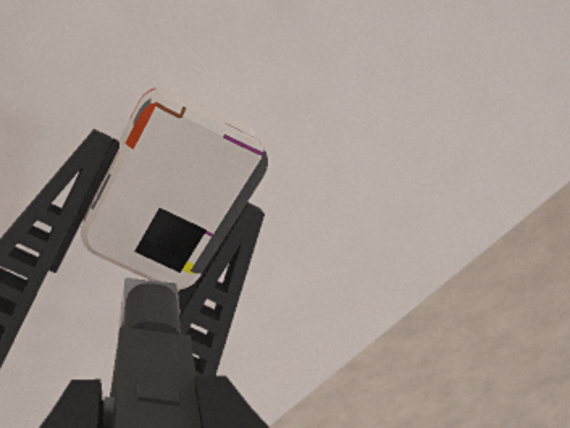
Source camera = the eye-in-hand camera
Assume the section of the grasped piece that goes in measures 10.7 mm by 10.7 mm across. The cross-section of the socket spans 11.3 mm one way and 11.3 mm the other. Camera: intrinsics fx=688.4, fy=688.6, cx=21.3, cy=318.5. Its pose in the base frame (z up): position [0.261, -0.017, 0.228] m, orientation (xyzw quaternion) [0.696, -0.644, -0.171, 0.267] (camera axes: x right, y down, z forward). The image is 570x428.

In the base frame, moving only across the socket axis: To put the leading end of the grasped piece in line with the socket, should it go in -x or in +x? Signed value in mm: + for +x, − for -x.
11.3

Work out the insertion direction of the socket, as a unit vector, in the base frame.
[-0.10, -0.26, -0.96]

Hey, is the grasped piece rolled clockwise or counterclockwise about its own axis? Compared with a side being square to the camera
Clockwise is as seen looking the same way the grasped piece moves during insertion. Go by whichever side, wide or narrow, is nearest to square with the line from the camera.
Clockwise

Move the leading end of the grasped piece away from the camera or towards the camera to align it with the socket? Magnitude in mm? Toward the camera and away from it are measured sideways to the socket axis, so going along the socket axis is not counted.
10.2 mm towards

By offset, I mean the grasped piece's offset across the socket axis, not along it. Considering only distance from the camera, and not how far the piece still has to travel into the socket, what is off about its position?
It is too far from the camera

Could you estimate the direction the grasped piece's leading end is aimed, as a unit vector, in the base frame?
[-0.10, -0.26, -0.96]

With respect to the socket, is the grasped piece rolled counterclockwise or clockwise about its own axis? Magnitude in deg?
20° counterclockwise

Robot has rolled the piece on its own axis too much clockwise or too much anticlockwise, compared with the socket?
anticlockwise

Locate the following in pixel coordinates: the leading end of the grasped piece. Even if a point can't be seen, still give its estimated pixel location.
[147, 301]

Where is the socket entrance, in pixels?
[170, 240]

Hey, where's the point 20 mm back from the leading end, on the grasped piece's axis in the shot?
[148, 350]

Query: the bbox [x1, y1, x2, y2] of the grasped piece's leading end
[120, 277, 175, 325]

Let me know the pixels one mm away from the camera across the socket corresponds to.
4.3

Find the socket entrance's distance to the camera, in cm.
15.2 cm

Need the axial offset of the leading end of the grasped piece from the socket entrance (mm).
7.9

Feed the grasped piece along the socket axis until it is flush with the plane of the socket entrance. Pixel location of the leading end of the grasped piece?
[146, 285]
